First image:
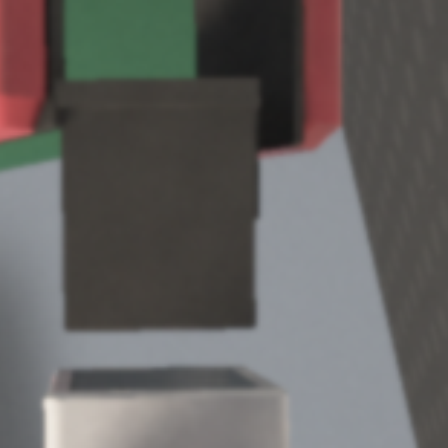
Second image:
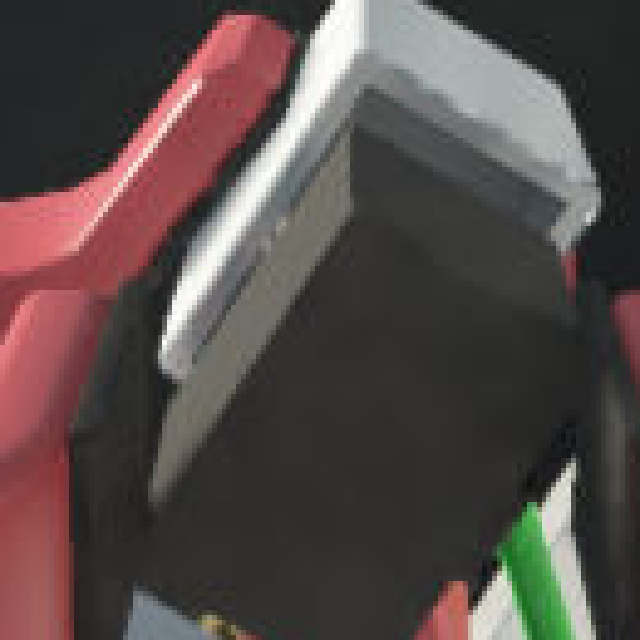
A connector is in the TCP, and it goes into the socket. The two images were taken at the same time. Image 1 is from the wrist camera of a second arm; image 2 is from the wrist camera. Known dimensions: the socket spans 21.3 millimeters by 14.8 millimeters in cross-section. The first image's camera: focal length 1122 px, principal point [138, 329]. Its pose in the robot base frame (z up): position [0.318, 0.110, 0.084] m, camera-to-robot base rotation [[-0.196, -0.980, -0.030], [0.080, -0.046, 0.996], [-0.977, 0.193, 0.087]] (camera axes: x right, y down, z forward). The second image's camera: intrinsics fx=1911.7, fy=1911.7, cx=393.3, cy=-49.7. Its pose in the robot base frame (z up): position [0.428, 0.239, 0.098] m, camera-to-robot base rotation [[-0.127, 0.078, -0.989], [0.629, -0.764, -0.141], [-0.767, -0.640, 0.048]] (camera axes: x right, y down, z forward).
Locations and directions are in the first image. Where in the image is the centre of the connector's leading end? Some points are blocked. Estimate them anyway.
[152, 325]

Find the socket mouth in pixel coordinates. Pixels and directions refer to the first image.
[158, 377]

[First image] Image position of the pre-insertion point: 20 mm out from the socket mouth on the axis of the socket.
[154, 142]

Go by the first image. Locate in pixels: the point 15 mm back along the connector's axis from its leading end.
[150, 146]

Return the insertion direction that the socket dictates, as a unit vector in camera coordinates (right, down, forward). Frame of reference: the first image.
[0.02, 1.00, 0.05]

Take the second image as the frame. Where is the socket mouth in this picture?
[378, 282]

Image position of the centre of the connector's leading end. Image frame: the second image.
[362, 322]

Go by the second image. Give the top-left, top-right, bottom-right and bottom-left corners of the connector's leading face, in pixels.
[351, 118], [557, 240], [372, 516], [170, 402]

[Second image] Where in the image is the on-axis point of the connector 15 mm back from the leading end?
[361, 431]

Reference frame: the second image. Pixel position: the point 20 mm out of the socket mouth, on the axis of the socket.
[381, 421]

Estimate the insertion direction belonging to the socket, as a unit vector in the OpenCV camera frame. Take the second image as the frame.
[-0.01, -0.19, 0.98]

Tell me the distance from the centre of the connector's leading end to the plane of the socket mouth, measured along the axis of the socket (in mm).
4.5 mm

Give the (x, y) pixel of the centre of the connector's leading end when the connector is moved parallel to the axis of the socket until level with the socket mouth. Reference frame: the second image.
[362, 294]

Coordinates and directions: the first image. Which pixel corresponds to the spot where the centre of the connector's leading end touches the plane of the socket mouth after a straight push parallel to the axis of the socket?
[153, 378]

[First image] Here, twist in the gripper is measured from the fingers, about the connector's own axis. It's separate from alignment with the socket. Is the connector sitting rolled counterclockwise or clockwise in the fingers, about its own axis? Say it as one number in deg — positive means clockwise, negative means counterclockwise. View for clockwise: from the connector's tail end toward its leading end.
31

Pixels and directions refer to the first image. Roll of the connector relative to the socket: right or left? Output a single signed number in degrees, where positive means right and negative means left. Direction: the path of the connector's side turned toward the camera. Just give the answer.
0

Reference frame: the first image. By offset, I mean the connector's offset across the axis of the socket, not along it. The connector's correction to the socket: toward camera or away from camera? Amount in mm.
Away from camera, 1.2 mm.
